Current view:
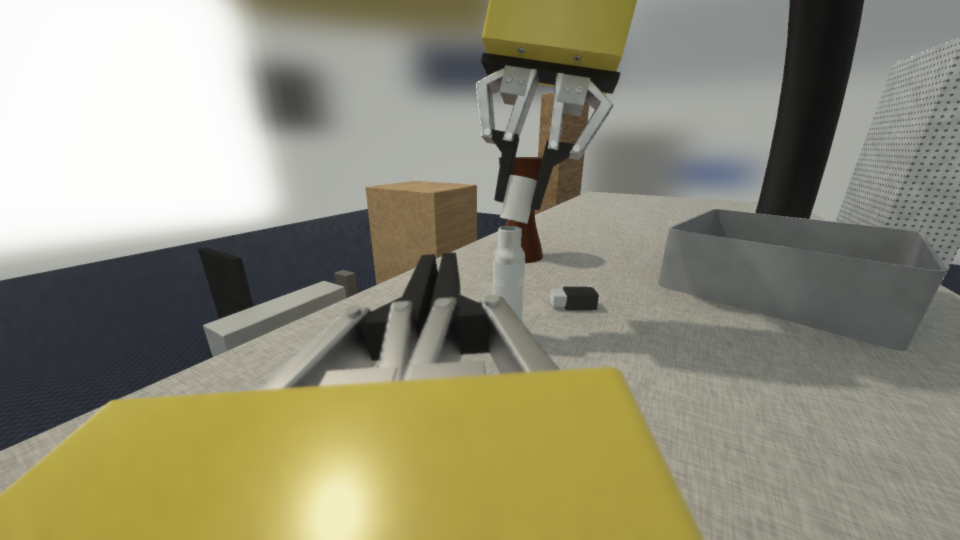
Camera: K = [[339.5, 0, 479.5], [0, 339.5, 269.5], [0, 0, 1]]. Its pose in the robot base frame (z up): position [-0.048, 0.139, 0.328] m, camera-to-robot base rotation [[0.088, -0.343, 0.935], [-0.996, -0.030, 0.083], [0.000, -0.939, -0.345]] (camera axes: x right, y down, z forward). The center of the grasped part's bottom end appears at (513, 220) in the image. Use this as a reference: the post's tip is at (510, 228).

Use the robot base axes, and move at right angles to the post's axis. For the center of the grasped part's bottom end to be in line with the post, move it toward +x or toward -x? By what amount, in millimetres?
Hard to tell from this view: probably between 20.0 mm -x and 7.0 mm -x. I'd look again from closer, or from another side.
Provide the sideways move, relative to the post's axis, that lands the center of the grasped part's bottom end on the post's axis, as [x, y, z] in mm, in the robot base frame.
[-9.8, 2.4, 0.0]
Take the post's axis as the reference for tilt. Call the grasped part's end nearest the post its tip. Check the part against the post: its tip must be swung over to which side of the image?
Right
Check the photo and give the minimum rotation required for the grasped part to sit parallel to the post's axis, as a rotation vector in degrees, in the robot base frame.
[-12, -11, 0]
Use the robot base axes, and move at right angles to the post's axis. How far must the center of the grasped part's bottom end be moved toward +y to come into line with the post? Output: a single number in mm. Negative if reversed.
+2.4
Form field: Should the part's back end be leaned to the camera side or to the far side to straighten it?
The back end should be leaned 11° to the camera side.
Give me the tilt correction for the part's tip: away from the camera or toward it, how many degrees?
Away from the camera, 11°
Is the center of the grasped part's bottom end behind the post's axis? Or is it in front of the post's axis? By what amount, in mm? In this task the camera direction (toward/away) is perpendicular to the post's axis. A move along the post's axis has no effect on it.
Can't tell exactly from this view: somewhere between 0.0 mm and 13.0 mm behind. A closer look or another angle would help.
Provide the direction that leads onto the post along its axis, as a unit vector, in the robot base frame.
[0.00, 0.00, -1.00]
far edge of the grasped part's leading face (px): (513, 220)
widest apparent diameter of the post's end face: 23 px
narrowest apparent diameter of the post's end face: 5 px
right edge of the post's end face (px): (521, 228)
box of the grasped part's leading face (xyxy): [500, 217, 527, 223]
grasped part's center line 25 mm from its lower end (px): (521, 185)
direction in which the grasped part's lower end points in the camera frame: [-0.22, 0.96, 0.17]
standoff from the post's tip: 3.5 mm
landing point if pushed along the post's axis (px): (513, 225)
